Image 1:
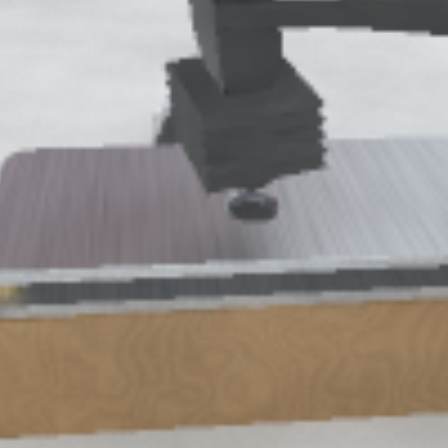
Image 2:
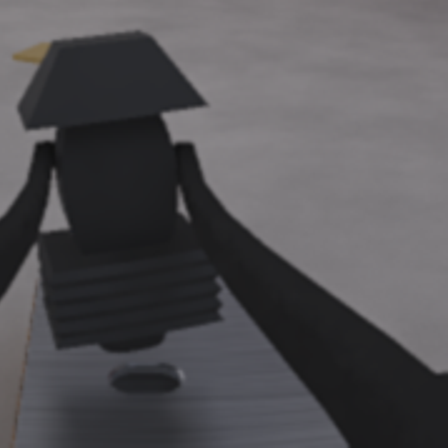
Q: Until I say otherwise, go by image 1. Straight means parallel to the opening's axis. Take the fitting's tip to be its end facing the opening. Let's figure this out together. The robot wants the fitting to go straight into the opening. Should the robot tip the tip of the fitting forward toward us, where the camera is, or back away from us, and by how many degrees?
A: Forward toward us, 7 degrees.

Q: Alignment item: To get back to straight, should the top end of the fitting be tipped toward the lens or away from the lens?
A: The top end should be tipped 7° away from the lens.

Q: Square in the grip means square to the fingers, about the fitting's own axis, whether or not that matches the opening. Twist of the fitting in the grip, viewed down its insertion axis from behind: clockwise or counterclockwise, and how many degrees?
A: Counterclockwise 10°

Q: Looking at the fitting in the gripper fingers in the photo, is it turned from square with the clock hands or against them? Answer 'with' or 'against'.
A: against

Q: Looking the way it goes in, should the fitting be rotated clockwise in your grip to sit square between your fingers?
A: Yes

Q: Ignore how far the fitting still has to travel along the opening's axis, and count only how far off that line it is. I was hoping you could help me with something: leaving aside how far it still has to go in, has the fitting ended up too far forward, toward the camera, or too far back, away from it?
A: forward

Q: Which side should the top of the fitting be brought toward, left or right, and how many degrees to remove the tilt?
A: Right, 5°

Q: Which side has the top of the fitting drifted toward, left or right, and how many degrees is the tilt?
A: Left, 5°

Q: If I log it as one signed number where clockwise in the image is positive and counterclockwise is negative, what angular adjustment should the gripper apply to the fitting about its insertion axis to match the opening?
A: 10°

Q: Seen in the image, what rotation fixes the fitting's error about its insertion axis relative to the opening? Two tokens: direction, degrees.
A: clockwise 10
